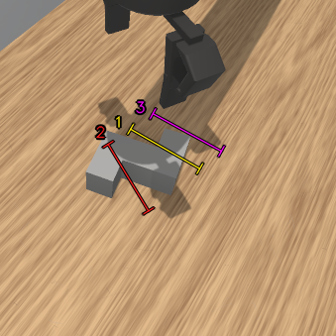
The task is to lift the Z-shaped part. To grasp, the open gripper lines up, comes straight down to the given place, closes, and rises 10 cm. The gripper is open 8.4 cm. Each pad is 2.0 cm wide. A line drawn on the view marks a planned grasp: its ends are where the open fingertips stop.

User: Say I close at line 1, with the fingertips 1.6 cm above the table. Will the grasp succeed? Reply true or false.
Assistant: true
